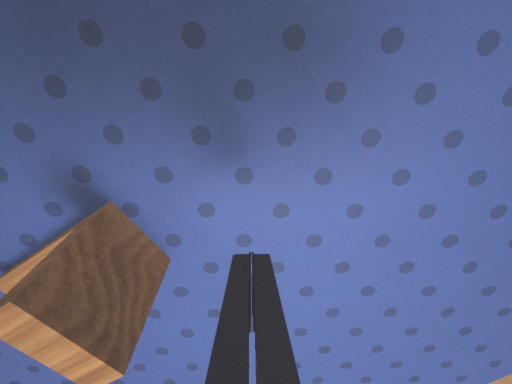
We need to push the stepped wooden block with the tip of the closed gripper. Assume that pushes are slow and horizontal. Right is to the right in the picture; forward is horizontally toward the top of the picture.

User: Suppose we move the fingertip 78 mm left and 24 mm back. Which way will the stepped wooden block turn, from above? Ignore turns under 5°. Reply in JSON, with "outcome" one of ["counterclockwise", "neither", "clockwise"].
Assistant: {"outcome": "counterclockwise"}

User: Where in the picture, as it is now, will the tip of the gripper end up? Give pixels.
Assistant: (45, 314)

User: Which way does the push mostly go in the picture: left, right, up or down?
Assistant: left

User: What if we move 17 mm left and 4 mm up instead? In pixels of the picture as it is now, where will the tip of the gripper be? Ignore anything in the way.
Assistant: (199, 271)

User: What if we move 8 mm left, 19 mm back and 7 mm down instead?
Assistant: (230, 288)

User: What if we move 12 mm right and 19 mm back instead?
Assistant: (284, 302)

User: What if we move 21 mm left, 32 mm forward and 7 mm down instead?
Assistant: (181, 168)

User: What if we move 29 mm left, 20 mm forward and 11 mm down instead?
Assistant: (166, 195)

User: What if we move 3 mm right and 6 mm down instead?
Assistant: (259, 251)
